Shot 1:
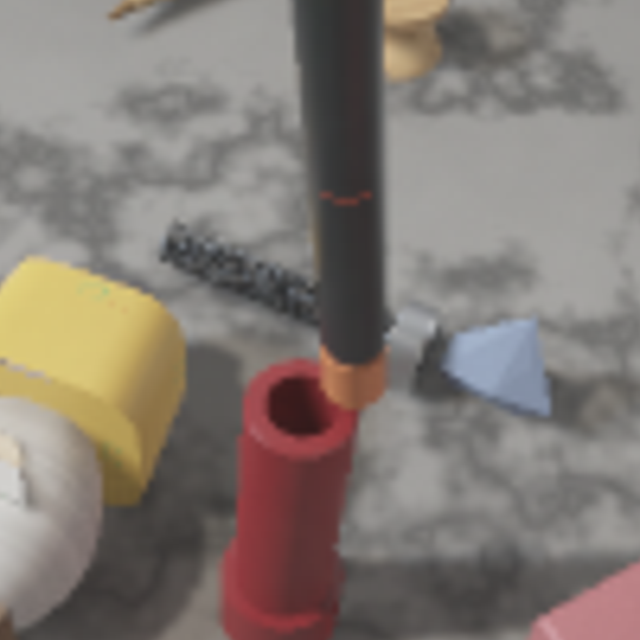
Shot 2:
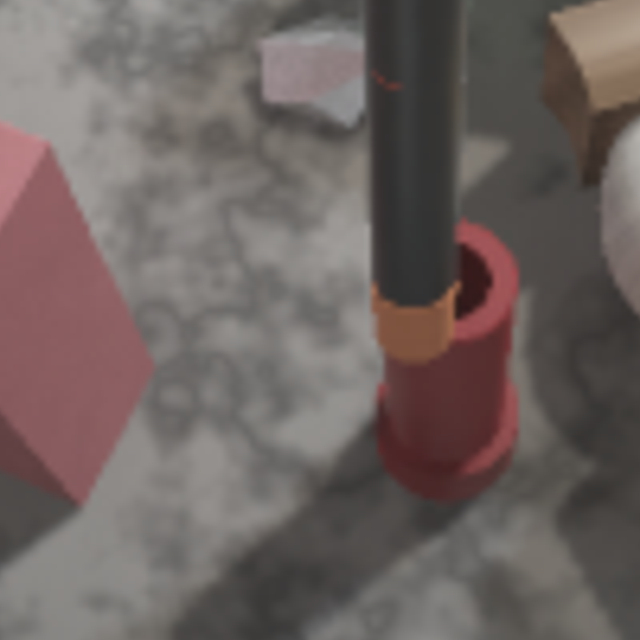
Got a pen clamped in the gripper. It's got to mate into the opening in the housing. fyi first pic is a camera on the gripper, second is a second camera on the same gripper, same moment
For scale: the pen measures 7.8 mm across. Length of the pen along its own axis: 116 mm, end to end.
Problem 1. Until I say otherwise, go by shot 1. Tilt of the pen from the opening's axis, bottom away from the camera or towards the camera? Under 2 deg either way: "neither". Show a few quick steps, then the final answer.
If it were straight, the pen would be seen about 35° from end-on
It's seen about 28° from end-on
Its top leans 35 - 28 = 7° towards the camera, so its bottom points away from the camera
Final answer: away
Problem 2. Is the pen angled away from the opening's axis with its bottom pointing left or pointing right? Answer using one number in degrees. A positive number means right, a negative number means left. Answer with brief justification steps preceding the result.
Bottom at (355, 384)
50 mm back along its center line: (344, 128)
If it were straight, that would be at (402, 88)
The difference has a component of 52.6 px left
At about 10.76 px/mm, that's 52.6 / 10.76 = 4.9 mm
Its top leans asin(4.9 / 50) = 6° that way, so its bottom points right
Final answer: +6
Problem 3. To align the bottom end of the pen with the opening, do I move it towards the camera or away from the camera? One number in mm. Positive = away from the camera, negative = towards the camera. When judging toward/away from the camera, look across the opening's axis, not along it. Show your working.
Shot 1: bottom at (355, 384), opening at (302, 405)
Shot 2: bottom at (413, 333), opening at (446, 280)
Let g be the gap along the axis, d the offset away from shot 1's camera, and s the offset to the right in shot 1
s ≈ 6.0 mm
In shot 1 it looks 3.3 mm out along the axis: 0.55 g + 0.83 d - 0.03 s = 3.3
In shot 2 it looks -5.4 mm out along the axis: 0.39 g - 0.78 d - 0.5 s = -5.4
Solving: g = 1.0 mm, d = 3.6 mm
Final answer: -3.6
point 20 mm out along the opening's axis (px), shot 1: (313, 305)
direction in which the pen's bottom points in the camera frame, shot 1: [0.12, 0.39, 0.91]
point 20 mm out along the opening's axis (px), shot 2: (446, 195)
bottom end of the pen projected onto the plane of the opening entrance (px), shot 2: (413, 336)
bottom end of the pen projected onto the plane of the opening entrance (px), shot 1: (354, 388)
